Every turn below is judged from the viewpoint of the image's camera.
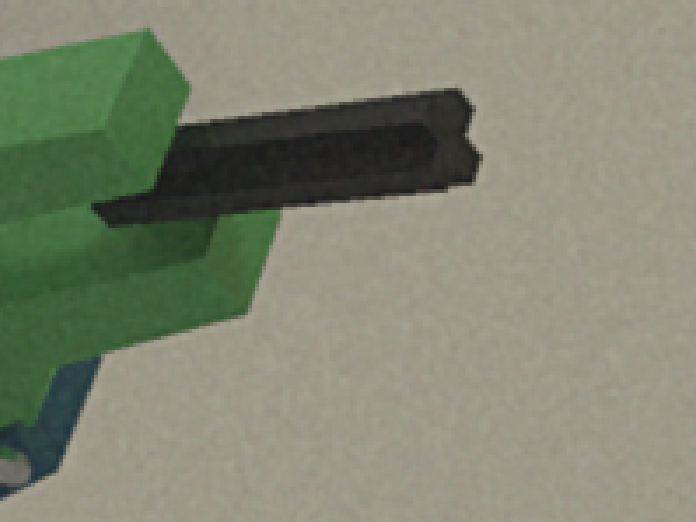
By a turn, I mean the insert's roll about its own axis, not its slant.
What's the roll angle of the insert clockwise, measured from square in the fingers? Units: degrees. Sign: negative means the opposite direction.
-6
